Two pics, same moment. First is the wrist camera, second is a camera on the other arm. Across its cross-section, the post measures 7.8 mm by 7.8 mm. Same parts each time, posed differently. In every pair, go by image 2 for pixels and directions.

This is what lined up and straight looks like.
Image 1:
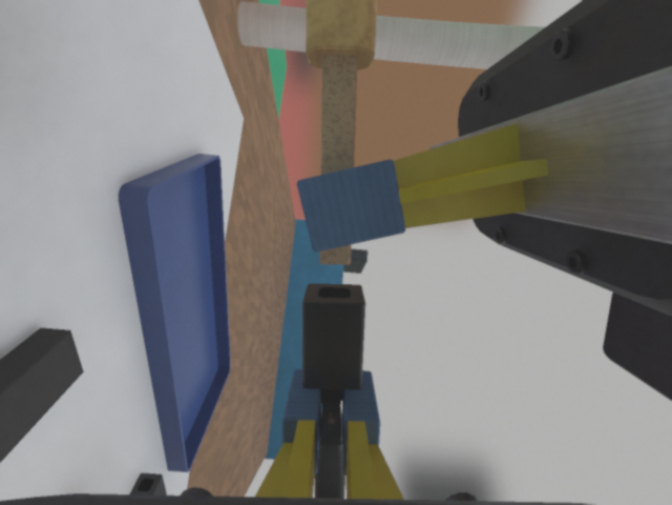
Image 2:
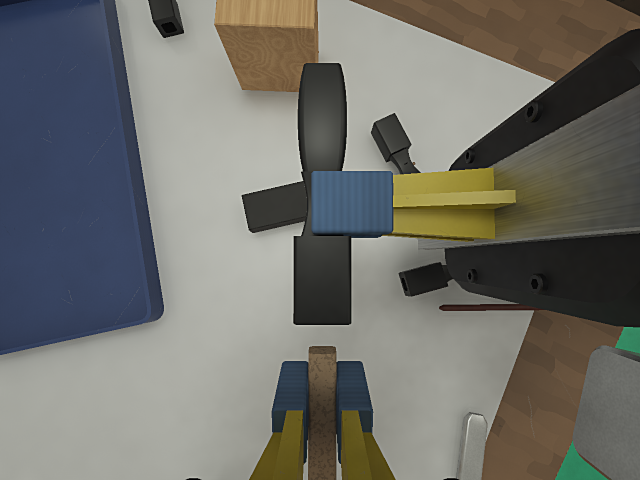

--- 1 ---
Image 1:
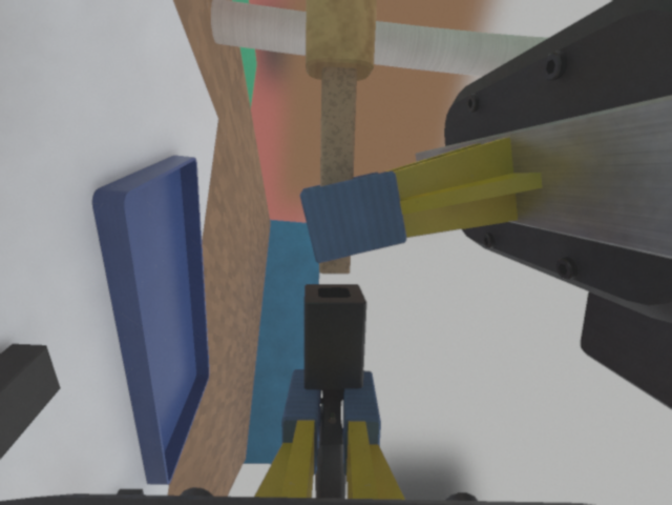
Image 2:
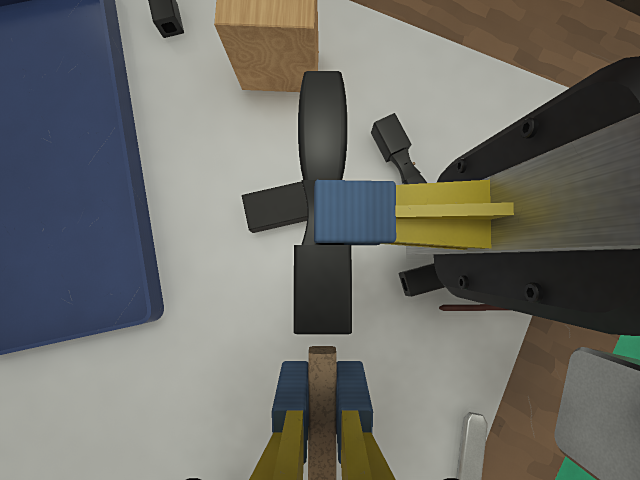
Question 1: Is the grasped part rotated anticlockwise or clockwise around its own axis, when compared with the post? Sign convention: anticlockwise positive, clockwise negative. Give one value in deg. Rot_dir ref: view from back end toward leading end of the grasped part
0
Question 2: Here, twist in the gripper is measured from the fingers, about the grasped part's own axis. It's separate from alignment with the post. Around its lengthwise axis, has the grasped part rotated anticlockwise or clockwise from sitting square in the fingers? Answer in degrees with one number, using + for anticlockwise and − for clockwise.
-4
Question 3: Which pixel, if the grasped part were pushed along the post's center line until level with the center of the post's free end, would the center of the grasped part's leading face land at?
(322, 349)

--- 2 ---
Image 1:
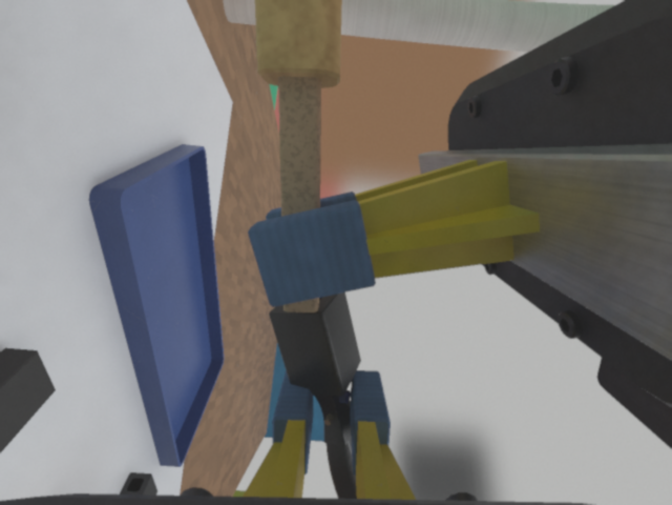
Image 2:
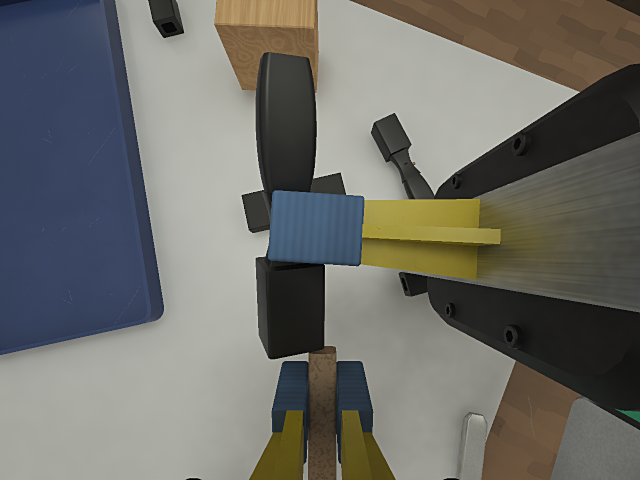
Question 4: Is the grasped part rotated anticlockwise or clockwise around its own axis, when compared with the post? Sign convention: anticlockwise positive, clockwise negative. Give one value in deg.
22
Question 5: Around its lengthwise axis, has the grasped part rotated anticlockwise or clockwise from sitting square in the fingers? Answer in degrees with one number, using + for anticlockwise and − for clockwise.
22
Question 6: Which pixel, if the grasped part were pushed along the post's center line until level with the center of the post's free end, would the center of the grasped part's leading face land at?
(290, 350)
